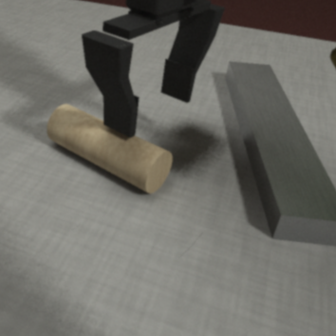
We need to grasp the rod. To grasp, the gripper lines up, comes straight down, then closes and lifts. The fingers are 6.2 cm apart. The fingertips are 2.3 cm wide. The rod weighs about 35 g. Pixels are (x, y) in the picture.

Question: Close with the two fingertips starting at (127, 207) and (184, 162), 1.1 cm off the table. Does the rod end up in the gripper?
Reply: Yes.
